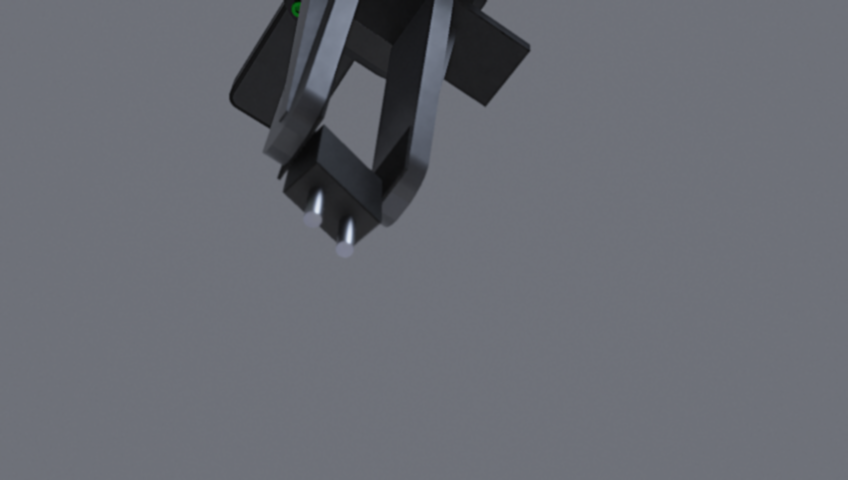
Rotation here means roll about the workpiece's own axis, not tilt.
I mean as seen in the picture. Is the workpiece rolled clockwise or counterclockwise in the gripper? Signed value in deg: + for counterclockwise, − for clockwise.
-13.0

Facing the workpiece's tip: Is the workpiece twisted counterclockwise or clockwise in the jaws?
clockwise

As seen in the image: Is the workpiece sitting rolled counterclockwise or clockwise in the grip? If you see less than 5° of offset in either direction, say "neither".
clockwise

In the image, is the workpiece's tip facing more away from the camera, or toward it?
toward
